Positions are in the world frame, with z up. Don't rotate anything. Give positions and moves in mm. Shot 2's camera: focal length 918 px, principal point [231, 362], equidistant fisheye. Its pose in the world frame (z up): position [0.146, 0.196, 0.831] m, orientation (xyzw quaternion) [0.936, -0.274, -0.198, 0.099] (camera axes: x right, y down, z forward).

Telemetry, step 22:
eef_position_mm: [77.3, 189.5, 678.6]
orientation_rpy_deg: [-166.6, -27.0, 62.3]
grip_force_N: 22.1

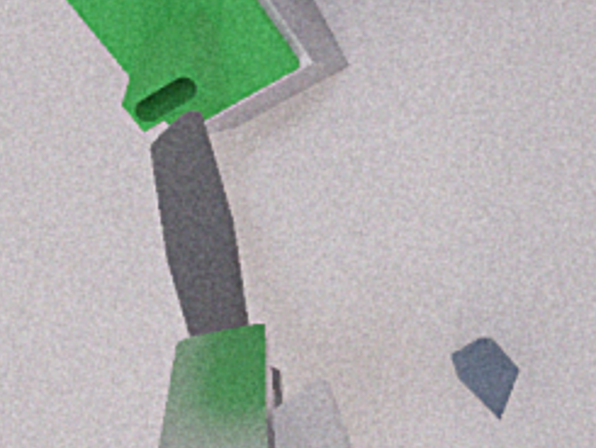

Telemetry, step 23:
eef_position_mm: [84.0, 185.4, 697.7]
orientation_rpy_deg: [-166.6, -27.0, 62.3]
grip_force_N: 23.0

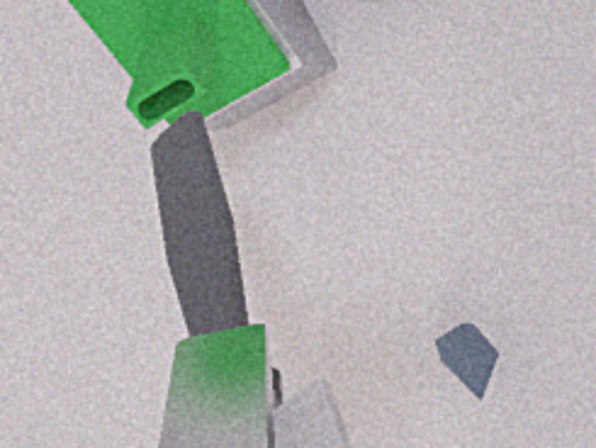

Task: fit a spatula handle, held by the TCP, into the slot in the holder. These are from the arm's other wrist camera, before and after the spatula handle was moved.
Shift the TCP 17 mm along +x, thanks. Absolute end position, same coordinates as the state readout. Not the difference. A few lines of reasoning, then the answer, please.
Now at [84.0, 185.4, 697.7]
Move by [17.0, 0.0, 0.0]
x: 84.0 + 17.0 = 101.0
y: 185.4 + 0.0 = 185.4
z: 697.7 + 0.0 = 697.7
=> [101.0, 185.4, 697.7]
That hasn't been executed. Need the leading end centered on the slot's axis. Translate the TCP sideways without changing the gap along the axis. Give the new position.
[78.0, 185.9, 697.6]
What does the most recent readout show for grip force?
23.0 N
